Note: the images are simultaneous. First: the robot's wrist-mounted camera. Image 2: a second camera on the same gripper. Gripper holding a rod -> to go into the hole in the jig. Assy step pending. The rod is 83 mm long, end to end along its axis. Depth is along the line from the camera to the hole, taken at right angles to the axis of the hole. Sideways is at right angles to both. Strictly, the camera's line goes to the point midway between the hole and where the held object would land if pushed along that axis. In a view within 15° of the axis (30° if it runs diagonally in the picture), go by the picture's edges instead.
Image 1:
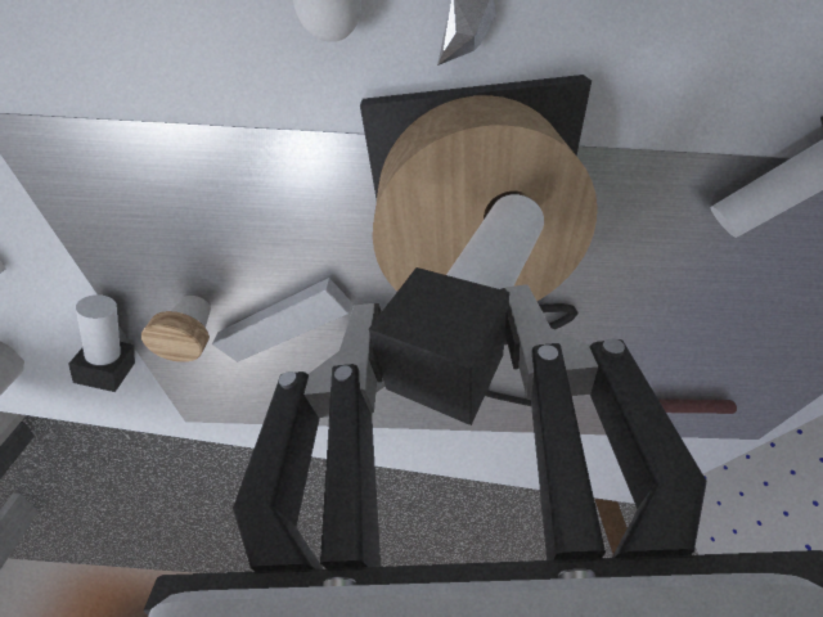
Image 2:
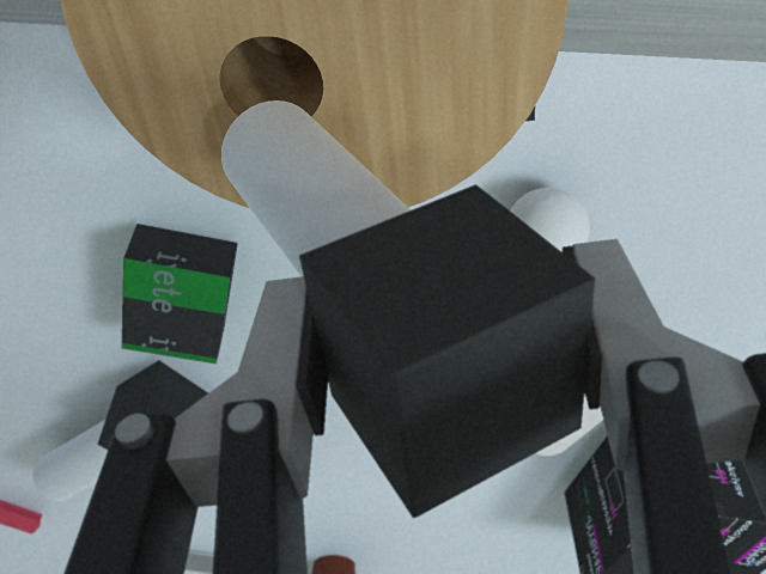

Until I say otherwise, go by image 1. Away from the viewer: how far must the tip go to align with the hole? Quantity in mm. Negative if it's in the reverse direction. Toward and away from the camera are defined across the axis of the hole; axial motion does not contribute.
6
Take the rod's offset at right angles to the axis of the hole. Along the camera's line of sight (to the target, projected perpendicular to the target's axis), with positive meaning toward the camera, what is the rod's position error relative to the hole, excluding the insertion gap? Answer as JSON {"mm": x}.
{"mm": 6}
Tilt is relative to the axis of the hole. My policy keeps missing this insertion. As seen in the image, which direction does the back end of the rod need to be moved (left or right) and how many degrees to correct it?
Right, 28 degrees
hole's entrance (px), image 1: x=509, y=214
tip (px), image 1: x=516, y=219
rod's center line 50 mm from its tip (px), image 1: x=468, y=301
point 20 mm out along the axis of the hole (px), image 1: x=518, y=239
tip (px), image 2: x=271, y=150
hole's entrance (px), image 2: x=271, y=85
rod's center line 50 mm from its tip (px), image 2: x=382, y=274
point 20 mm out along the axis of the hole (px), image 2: x=260, y=134
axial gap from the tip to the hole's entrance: 15 mm
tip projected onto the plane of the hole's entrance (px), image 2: x=278, y=112
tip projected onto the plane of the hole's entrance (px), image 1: x=509, y=200
